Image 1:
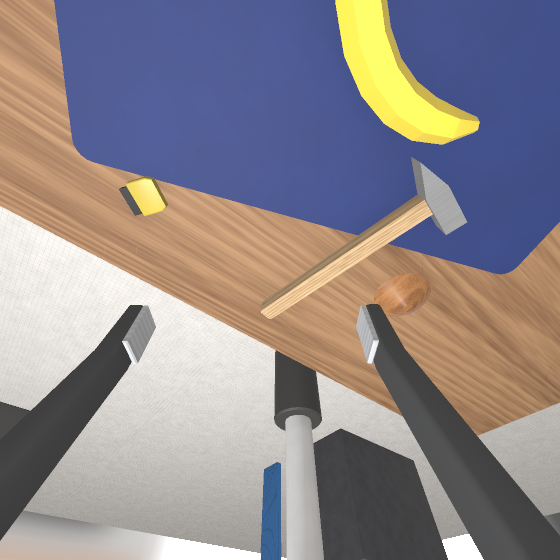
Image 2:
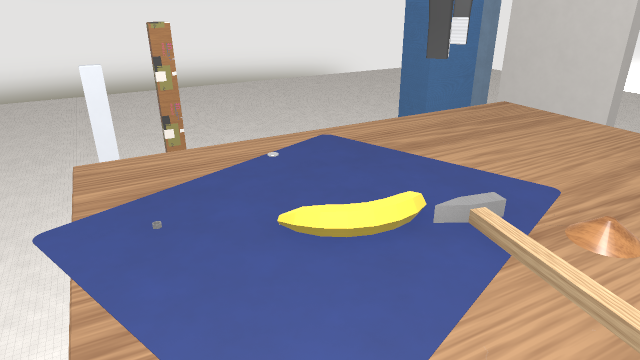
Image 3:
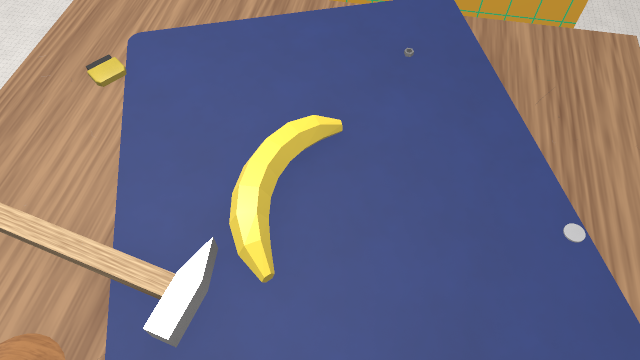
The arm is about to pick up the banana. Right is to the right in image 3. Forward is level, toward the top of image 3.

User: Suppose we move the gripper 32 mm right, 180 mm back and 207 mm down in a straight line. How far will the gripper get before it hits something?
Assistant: About 245 mm
